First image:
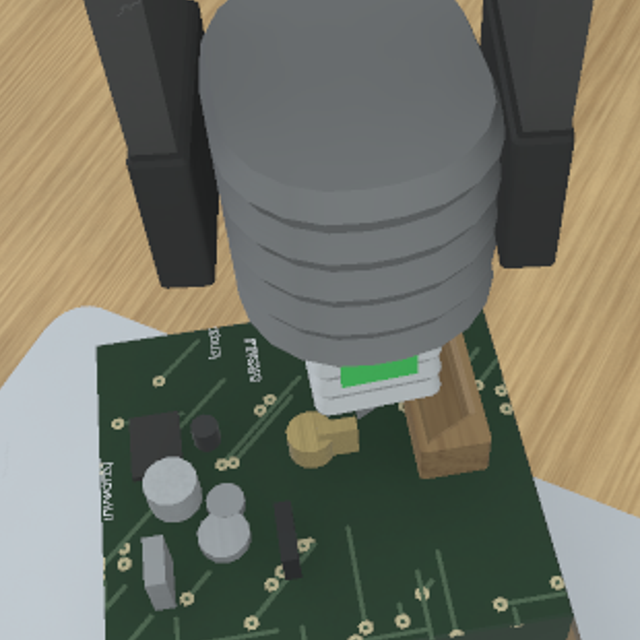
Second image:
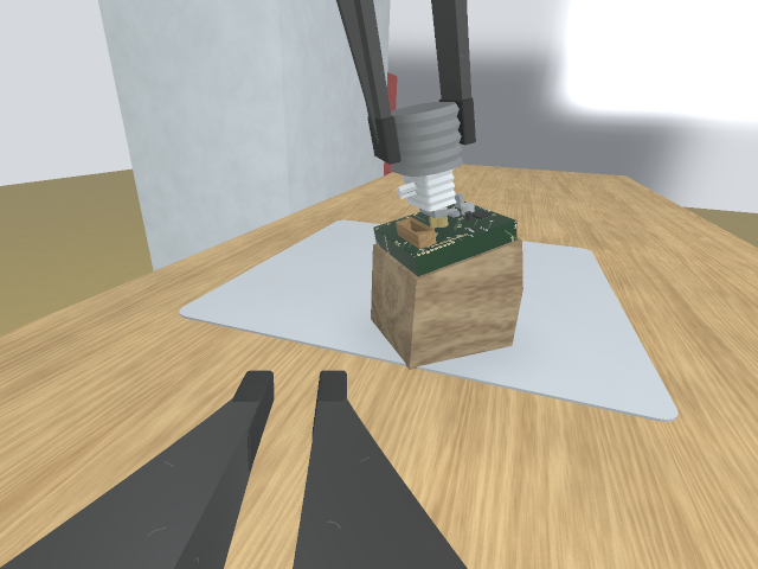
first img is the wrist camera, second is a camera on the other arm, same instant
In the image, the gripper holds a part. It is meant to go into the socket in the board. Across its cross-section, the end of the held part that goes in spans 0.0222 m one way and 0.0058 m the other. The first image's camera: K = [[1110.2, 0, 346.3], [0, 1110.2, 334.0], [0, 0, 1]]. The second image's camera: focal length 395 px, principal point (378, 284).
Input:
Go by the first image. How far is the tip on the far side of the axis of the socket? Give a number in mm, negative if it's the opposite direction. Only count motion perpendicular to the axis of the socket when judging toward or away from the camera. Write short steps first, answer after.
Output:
The first image: tip at (362, 355), socket at (436, 367)
The second image: tip at (431, 213), socket at (414, 225)
Let g be the gap along the axis, d the offset away from the first image's camera, and s the offset to the right in the first image
s ≈ -10.8 mm
In the first image it looks 1.2 mm out along the axis: 0.57 g + 0.82 d + 0.05 s = 1.2
In the second image it looks 4.8 mm out along the axis: 0.94 g - 0.34 d - 0.08 s = 4.8
Solving: g = 4.0 mm, d = -0.6 mm
Answer: -0.6

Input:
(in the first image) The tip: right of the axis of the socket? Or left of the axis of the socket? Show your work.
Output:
Tip at (362, 355), socket at (436, 367)
Gap along the axis ≈ 4.0 mm
Pushed straight in, it lands at (363, 371)
Its miss has a component of 73.3 px left
Scale that way ≈ 6.77 px/mm
Offset = 73.3 / 6.77 = 10.8 mm
Answer: left

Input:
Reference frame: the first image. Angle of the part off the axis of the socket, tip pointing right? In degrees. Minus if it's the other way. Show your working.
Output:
Tip at (362, 355)
50 mm back along its center line: (346, 88)
If it were straight, that would be at (347, 91)
The difference has a component of 0.4 px left
At about 9.18 px/mm, that's 0.4 / 9.18 = 0.0 mm
Its rear end leans asin(0.0 / 50) = 0° that way
Answer: 0
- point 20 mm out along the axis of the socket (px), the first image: (439, 282)
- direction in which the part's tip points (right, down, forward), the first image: [0.04, 0.60, 0.80]
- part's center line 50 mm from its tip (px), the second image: (419, 115)
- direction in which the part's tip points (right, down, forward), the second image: [0.18, 0.86, 0.48]
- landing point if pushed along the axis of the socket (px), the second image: (432, 220)

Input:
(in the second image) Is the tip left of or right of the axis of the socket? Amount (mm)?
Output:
right, 10.3 mm

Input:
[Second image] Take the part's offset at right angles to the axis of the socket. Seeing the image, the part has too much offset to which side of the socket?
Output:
The right
